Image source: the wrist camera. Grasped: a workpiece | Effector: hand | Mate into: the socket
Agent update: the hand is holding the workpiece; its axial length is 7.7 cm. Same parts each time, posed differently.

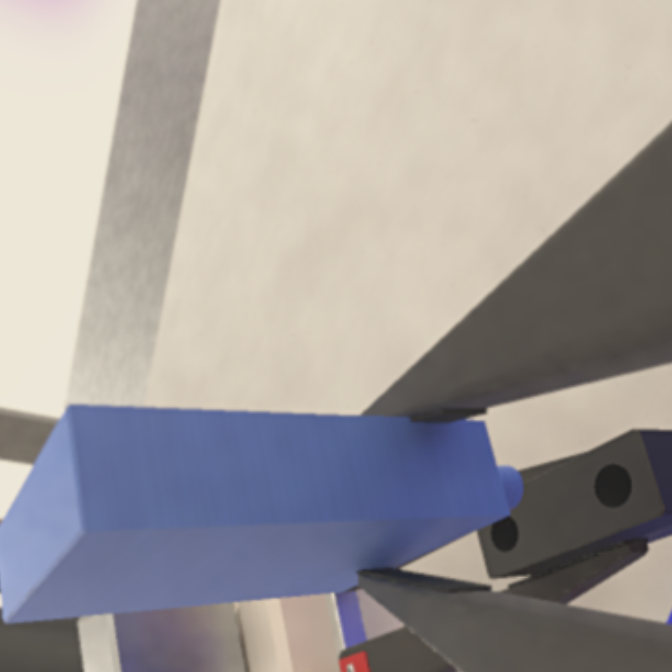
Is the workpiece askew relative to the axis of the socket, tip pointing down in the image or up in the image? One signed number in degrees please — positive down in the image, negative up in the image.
0

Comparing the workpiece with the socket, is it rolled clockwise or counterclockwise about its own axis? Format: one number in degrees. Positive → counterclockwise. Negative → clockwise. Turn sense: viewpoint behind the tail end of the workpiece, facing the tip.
0

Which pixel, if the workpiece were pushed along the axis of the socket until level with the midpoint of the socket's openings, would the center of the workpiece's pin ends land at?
(554, 511)

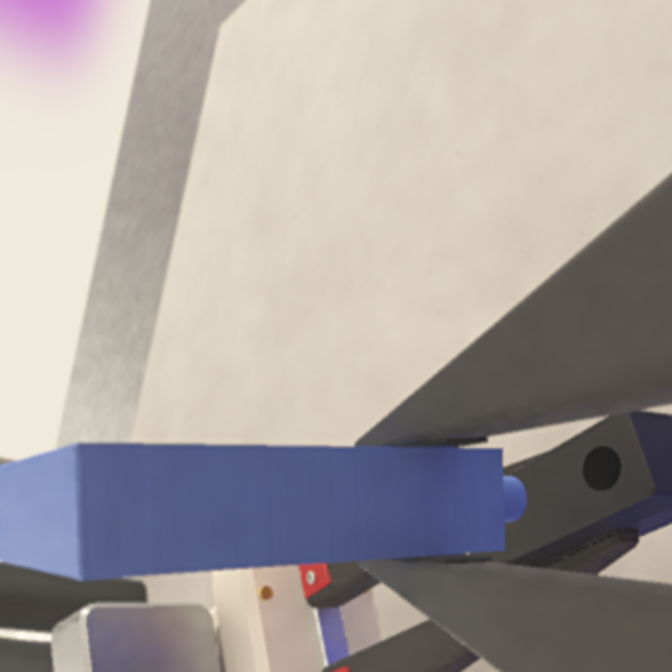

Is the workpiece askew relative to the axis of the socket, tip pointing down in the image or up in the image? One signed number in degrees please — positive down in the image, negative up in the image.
-3

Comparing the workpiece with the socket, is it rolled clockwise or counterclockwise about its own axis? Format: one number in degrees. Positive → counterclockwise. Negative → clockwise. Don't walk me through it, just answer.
-21

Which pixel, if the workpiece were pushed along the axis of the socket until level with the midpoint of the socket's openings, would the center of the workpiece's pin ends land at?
(531, 503)

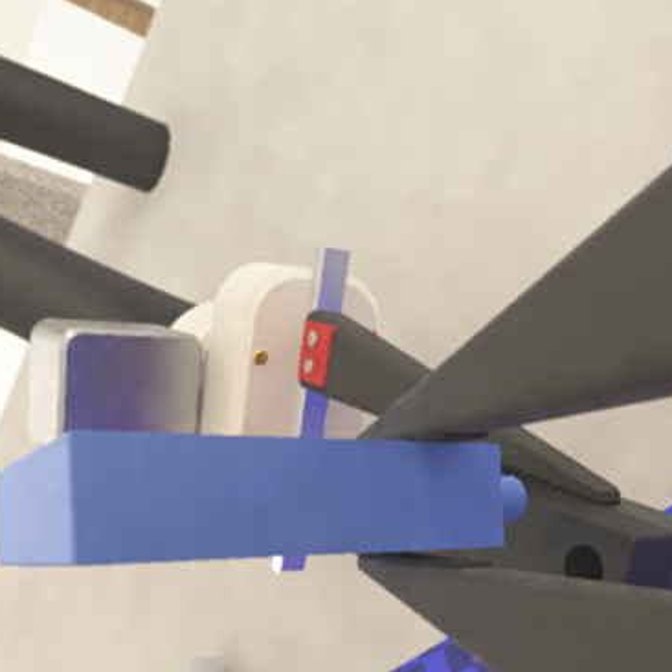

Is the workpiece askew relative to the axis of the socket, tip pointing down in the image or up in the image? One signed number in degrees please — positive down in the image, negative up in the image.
1

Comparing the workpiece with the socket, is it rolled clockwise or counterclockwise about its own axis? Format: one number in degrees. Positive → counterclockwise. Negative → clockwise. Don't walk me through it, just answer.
21

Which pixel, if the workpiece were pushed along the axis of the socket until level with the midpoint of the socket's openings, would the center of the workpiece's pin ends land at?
(502, 503)

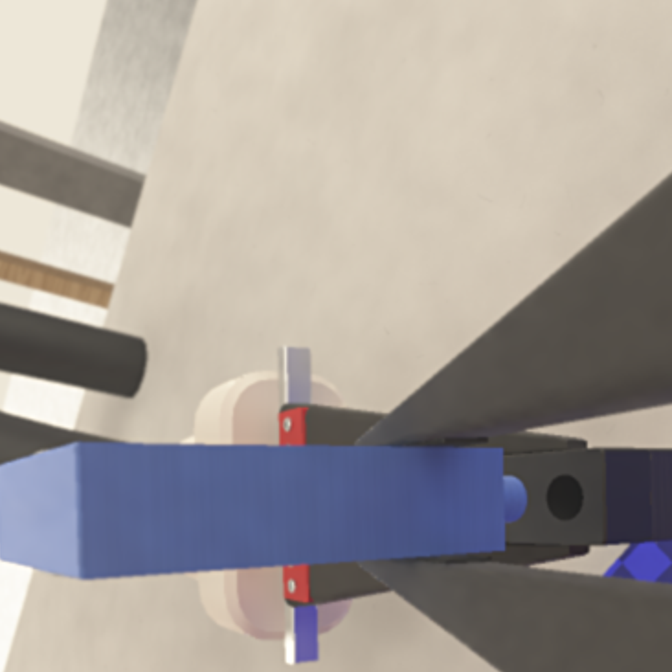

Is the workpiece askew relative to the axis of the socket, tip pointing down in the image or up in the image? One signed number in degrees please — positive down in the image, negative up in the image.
0

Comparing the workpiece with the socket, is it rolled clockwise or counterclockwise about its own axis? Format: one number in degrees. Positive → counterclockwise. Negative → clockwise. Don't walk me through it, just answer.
0

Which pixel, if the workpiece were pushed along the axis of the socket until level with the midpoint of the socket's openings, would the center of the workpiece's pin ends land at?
(503, 499)

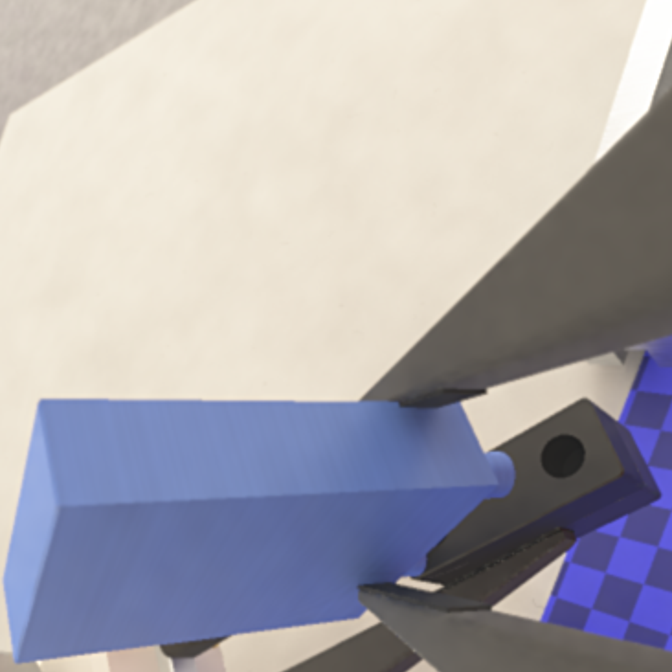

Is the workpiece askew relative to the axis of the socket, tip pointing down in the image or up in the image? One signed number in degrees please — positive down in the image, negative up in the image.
-18

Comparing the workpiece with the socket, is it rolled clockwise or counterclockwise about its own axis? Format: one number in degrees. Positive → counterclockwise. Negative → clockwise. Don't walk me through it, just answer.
3

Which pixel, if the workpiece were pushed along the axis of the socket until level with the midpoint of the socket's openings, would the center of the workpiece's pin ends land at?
(479, 526)

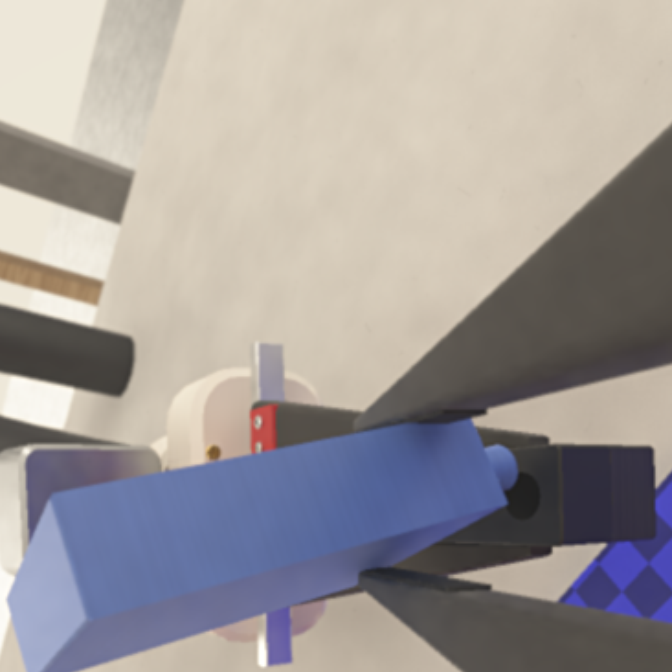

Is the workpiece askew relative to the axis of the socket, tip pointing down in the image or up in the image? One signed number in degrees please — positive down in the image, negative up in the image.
-10

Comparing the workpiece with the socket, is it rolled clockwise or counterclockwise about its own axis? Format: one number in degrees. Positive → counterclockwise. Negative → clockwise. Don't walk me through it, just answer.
20

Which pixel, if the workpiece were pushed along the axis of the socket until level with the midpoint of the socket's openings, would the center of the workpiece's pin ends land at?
(462, 497)

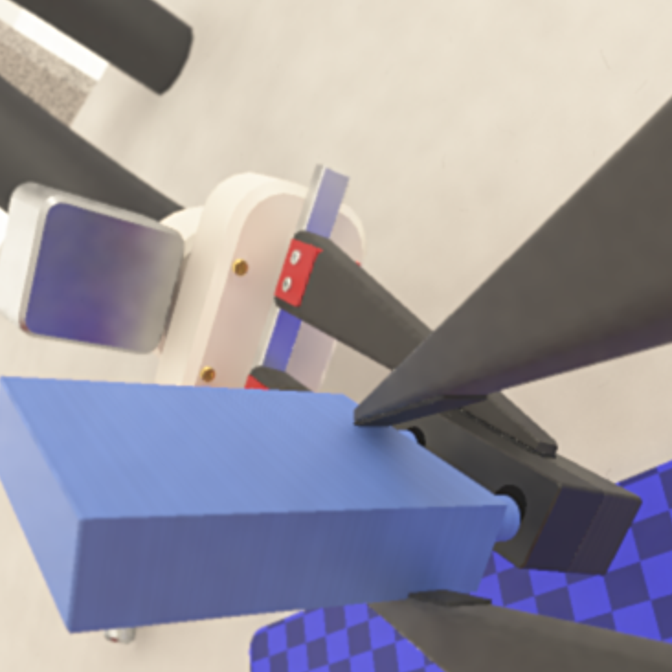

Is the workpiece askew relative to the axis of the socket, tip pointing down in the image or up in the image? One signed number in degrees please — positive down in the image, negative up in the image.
-8

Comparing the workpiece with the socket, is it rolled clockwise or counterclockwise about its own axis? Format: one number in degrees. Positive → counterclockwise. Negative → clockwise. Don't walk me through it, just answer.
-1

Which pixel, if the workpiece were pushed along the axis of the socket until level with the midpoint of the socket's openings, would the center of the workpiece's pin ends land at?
(471, 484)
